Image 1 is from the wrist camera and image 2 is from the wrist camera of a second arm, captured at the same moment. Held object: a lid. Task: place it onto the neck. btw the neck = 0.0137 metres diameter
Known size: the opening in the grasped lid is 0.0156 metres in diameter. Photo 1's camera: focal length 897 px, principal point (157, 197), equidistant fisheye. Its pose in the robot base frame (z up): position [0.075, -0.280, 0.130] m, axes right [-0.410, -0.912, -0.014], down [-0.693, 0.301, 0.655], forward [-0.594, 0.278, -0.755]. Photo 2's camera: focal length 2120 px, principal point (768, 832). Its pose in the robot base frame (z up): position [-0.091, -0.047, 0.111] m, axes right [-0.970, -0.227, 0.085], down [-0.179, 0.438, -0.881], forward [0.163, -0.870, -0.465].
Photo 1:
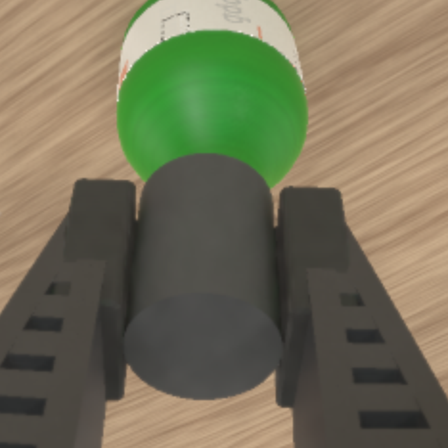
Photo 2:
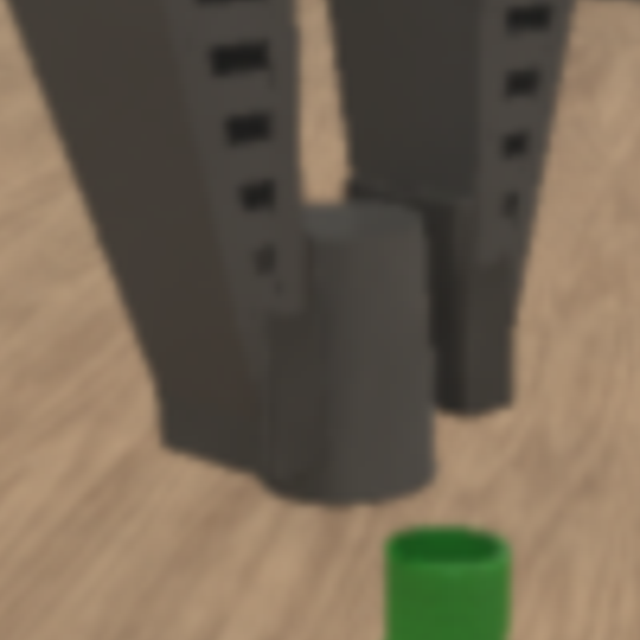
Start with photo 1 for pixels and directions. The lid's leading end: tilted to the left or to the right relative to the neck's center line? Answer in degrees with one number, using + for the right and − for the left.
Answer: 2
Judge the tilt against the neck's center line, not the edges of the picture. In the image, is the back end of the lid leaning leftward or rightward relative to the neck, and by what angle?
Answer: Leftward, 2°
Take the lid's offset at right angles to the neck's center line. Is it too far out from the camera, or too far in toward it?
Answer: Too far in toward the camera, 12.6 mm.
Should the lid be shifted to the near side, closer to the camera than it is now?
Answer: No
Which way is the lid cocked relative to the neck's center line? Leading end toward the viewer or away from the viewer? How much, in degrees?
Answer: 3° away
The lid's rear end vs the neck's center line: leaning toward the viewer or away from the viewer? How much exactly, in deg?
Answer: 3° toward
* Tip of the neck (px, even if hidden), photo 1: (219, 247)
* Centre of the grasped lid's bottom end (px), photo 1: (206, 206)
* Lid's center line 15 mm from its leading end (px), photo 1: (204, 279)
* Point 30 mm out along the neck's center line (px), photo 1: (227, 406)
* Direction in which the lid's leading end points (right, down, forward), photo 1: [0.06, -0.62, 0.79]
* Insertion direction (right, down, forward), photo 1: [0.01, -0.66, 0.76]
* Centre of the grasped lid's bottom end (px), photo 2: (348, 478)
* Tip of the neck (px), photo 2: (448, 545)
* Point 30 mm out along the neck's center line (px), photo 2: (452, 260)
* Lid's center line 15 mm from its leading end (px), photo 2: (337, 339)
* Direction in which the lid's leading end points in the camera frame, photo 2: [-0.02, 0.88, 0.47]
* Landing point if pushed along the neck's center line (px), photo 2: (348, 519)
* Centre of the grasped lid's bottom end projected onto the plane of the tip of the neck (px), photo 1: (205, 185)
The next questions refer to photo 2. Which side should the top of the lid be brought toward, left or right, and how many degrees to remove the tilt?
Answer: Right, 4°
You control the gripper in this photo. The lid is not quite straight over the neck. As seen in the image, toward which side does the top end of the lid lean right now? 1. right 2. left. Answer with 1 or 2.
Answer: 2
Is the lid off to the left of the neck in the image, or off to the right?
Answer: It's off to the left.
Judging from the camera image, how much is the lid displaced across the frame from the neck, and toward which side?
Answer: 10.5 mm toward the left
